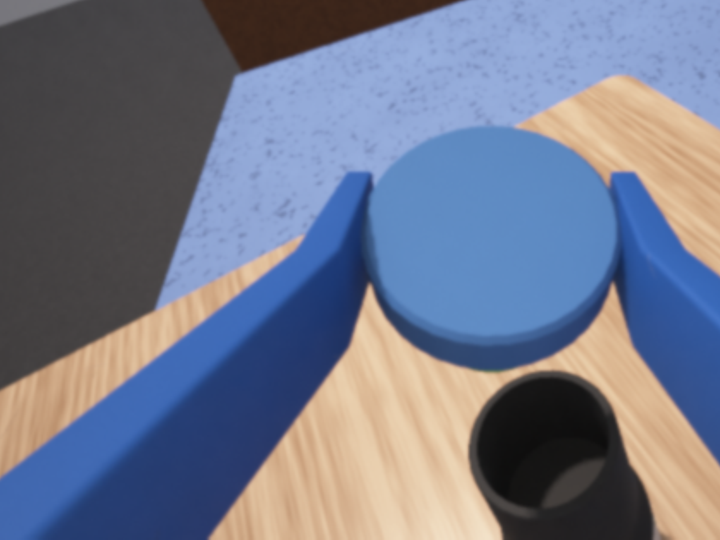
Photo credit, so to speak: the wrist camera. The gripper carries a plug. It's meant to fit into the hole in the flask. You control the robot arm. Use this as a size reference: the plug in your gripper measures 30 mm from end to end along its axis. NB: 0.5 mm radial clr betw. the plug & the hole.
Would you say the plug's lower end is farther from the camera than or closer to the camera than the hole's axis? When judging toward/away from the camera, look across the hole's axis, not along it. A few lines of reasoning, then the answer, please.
Bottom at (491, 303), hole at (541, 437)
Gap along the axis ≈ 45.7 mm
Pushed straight in, it lands at (542, 426)
Its miss has a component of 9.6 px farther from the camera
Scale that way ≈ 3.89 px/mm
Offset = 9.6 / 3.89 = 2.5 mm
Answer: Farther

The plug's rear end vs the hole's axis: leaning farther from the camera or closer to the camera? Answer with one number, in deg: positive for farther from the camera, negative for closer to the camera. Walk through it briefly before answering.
If it were straight, the plug would be seen about 43° from end-on
It's seen about 27° from end-on
Its rear end leans 43 - 27 = 16° closer to the camera, so its bottom points farther from the camera
Answer: -16

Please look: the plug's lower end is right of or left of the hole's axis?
Right

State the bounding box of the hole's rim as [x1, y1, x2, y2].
[477, 376, 609, 508]

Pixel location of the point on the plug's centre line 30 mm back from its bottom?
(491, 218)

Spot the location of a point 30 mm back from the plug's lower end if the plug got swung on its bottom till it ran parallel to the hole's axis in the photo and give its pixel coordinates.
(446, 194)

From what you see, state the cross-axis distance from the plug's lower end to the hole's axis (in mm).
2.7 mm
